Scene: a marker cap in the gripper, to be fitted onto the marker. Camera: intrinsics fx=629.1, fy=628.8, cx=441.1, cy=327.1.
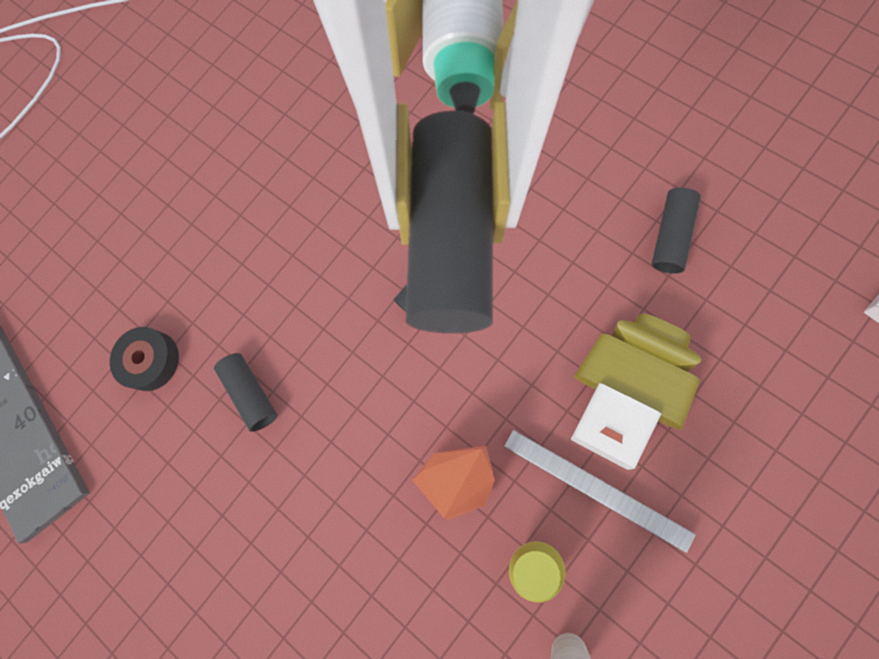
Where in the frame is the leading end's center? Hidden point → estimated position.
(452, 133)
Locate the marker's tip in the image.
(465, 110)
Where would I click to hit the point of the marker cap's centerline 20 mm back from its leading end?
(451, 216)
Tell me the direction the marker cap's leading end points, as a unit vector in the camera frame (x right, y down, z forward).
[0.02, -0.96, 0.27]
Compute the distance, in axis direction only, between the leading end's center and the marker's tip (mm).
8.5
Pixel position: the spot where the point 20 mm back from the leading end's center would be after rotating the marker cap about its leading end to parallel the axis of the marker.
(454, 216)
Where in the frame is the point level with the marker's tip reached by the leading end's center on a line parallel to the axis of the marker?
(452, 100)
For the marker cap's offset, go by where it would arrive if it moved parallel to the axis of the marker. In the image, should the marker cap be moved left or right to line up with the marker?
Right
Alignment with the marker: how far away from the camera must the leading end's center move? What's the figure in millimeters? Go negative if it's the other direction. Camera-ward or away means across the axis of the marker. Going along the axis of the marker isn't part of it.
3.9
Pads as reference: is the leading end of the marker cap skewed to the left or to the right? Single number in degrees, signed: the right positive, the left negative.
1.9
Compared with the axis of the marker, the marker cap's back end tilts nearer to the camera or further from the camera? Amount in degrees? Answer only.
0.5° further
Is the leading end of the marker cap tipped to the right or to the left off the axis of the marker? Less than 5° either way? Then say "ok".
ok
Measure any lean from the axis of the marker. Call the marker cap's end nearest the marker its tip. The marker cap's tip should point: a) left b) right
a
